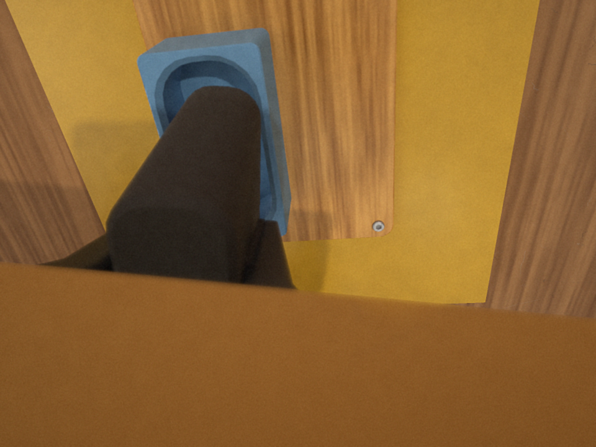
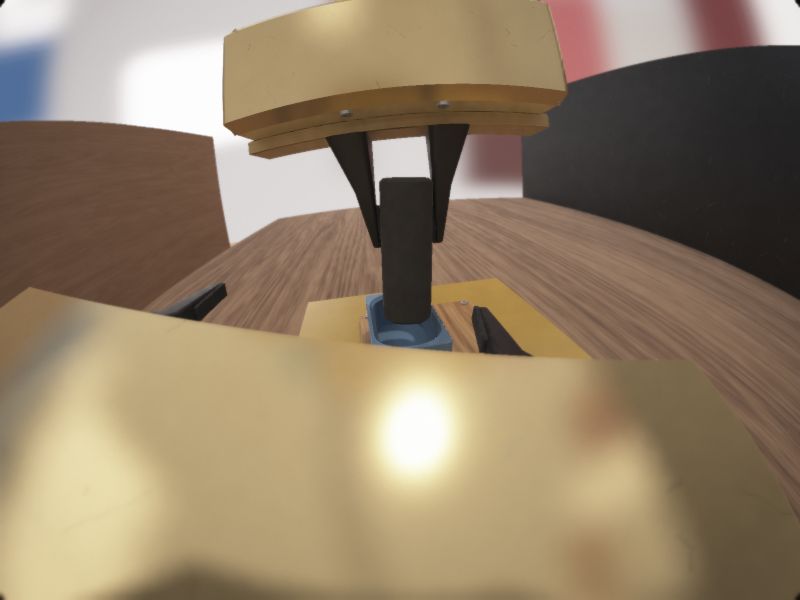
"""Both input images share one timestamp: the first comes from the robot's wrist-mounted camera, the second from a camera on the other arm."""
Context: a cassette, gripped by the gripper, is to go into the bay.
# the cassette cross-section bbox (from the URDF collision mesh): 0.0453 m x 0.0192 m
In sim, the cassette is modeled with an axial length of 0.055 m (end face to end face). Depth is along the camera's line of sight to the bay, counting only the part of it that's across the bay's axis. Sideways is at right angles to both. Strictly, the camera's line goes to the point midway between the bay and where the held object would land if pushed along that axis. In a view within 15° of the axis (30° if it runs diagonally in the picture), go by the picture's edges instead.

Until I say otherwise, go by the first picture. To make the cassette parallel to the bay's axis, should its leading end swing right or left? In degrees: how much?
right, 3°

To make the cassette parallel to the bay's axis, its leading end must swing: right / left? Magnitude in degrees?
right, 3°

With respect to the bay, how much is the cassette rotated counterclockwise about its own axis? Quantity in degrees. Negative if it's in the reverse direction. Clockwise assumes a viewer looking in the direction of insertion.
-10

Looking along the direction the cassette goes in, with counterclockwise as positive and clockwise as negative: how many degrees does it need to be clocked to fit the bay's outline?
10°

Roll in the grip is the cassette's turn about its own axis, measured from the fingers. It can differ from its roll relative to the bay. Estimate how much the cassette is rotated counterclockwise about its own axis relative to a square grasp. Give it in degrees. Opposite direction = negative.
0

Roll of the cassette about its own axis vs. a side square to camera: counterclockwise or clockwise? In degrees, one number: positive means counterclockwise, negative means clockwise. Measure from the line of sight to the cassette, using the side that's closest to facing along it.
17

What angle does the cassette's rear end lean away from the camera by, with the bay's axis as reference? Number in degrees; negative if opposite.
-2
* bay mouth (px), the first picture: [219, 156]
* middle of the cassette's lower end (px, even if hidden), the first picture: [225, 169]
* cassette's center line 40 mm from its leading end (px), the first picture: [196, 261]
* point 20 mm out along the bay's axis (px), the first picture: [202, 191]
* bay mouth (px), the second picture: [402, 314]
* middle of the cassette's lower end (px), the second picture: [407, 302]
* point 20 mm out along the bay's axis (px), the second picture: [398, 273]
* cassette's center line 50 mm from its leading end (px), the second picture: [405, 188]
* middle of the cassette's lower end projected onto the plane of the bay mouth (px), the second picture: [408, 314]
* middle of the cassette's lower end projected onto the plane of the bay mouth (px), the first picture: [229, 158]

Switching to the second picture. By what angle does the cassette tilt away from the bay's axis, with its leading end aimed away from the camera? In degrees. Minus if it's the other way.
-1

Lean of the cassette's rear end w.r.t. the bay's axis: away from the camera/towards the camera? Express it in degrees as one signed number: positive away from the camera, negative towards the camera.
1
